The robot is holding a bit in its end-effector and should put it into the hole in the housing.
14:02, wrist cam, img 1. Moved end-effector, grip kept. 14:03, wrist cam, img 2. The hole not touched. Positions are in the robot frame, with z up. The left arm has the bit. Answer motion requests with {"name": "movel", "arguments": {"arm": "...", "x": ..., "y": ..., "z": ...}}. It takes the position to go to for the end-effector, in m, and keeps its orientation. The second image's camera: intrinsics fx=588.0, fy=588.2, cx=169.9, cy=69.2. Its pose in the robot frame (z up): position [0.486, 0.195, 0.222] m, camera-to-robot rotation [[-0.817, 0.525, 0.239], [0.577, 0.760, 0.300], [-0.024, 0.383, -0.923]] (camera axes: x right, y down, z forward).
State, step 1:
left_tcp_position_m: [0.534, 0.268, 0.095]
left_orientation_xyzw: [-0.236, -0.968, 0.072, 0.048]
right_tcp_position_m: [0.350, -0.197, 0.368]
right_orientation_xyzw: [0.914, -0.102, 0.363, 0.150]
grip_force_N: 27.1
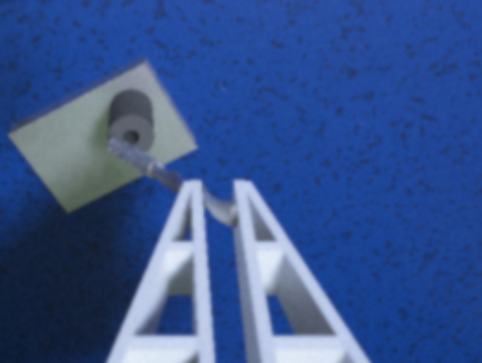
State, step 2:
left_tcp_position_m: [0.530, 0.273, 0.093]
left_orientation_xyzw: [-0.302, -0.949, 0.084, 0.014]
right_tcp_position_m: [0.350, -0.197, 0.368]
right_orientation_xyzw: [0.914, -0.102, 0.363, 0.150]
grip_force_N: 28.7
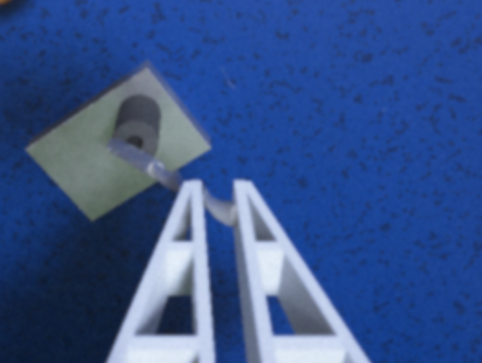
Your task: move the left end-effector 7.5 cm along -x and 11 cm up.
{"name": "movel", "arguments": {"arm": "left", "x": 0.455, "y": 0.273, "z": 0.203}}
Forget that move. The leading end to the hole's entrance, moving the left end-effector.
{"name": "movel", "arguments": {"arm": "left", "x": 0.526, "y": 0.279, "z": 0.087}}
